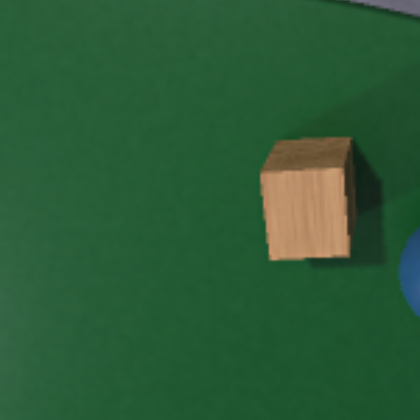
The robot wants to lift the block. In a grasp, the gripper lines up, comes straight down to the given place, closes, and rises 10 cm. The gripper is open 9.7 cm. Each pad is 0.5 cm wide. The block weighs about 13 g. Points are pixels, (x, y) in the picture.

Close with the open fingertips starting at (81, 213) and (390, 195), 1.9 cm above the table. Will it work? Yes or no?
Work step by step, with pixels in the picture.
Way in: clear.
The fingers overlap it by 1.3 cm from their tips.
Width at the pads: 2.3 cm
Once gripped, the pads press on it head-on.
Weight: about 13 g
Center of mass: (311, 196), 0.1 cm horizontally from the middle of where it's gripped
The pads can hold that.
Answer: Yes
